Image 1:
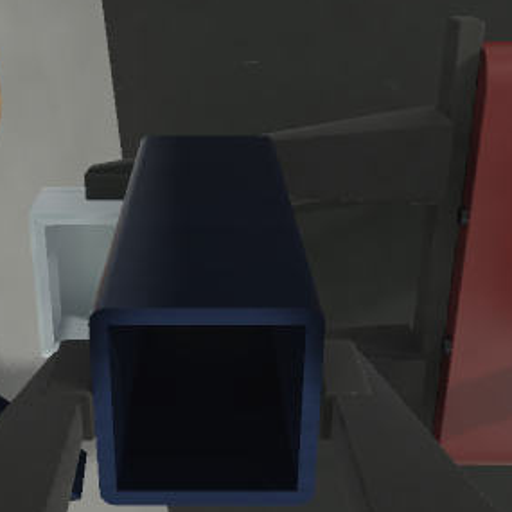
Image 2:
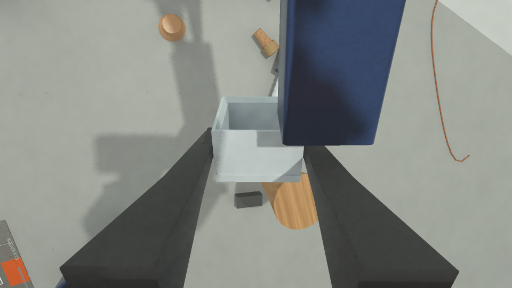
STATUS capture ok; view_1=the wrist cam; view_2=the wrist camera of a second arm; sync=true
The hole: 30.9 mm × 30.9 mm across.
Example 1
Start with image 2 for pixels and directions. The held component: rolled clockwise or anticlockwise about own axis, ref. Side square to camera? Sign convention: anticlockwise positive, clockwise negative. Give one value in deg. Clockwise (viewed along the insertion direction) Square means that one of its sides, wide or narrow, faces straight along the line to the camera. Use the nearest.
13.8
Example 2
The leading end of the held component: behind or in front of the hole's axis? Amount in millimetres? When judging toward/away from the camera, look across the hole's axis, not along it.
in front, 21 mm
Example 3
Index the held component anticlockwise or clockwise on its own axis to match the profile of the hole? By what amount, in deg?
0.0°
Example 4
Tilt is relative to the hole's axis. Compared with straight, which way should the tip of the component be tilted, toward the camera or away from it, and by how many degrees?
Away from the camera, 2.0°
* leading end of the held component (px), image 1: (206, 201)
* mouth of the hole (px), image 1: (111, 287)
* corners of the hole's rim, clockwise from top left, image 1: (43, 227), (172, 225), (174, 343), (53, 345)
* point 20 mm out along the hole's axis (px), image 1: (106, 318)
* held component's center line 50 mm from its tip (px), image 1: (206, 277)
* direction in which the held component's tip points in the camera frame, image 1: [0.00, -0.46, 0.89]
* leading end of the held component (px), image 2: (319, 125)
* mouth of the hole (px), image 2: (258, 111)
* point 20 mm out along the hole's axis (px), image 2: (258, 67)
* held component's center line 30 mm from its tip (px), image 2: (329, 39)
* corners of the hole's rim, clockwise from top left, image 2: (227, 98), (289, 99), (296, 127), (220, 127)
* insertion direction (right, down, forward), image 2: [0.00, 0.86, 0.52]
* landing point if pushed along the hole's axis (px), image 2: (318, 137)
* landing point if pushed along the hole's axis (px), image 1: (205, 195)
